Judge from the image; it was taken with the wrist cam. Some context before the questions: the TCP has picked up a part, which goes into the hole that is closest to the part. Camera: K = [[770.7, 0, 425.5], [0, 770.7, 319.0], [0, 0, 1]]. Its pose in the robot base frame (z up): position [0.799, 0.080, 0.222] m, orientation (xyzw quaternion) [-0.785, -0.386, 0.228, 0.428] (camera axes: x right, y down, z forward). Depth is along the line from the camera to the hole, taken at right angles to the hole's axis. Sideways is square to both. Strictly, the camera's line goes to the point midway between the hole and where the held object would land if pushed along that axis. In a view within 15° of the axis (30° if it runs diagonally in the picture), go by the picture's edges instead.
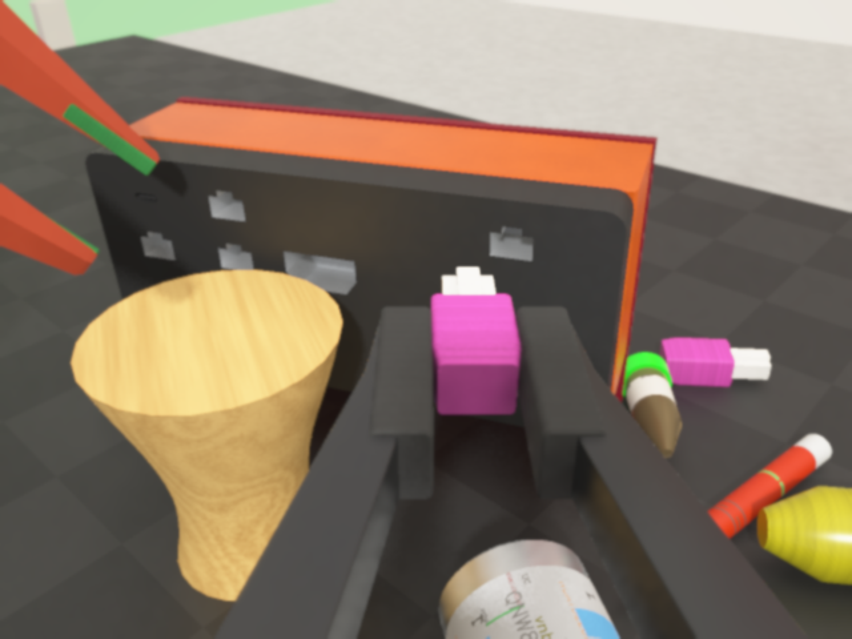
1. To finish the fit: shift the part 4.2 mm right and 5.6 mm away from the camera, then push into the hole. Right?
Not yet. Tilt the part's tail end 17° left and 11° away from the camera, pivoting on its tip. Then make that move, and slide it straight in.

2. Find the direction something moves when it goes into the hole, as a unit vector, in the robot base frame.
[-0.55, 0.84, 0.00]

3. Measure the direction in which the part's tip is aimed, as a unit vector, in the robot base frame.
[-0.80, 0.60, -0.04]

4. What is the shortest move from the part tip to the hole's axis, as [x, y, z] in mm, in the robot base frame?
[1.1, 0.7, -6.9]

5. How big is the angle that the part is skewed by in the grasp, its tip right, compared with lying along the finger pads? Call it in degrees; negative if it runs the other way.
0
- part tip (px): [467, 288]
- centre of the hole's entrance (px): [511, 246]
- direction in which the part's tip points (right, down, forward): [0.00, -0.49, 0.87]
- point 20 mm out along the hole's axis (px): [491, 280]
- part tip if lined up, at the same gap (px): [472, 313]
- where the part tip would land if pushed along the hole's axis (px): [507, 223]
